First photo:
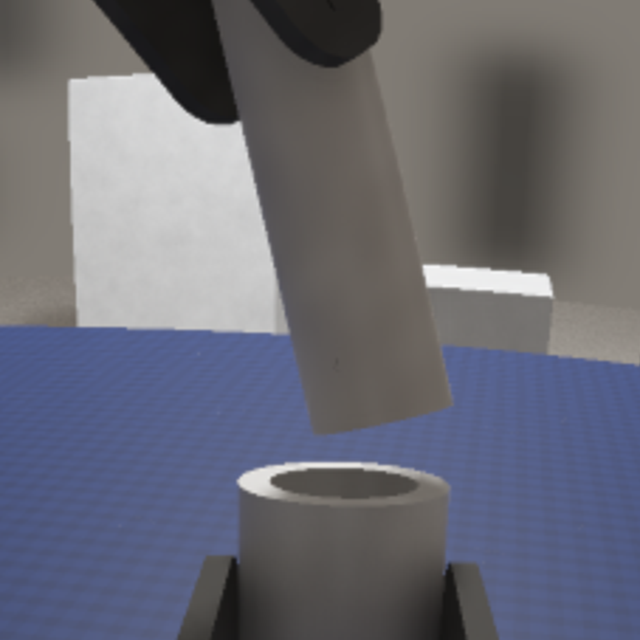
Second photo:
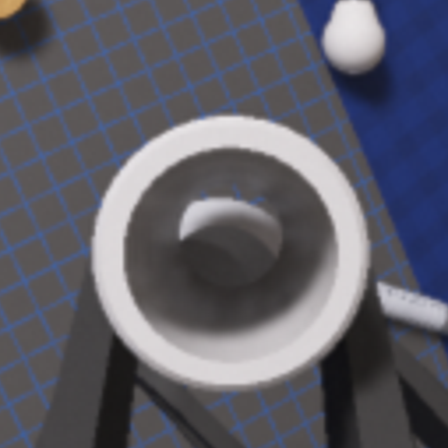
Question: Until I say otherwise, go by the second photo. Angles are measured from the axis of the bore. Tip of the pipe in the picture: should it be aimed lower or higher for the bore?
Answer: lower

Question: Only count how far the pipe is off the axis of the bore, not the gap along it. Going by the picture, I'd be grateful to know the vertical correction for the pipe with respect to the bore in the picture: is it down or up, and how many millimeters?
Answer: Down, 8.8 mm

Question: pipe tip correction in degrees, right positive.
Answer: -13

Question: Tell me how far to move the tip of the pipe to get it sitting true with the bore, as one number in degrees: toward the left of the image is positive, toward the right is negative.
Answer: 13°
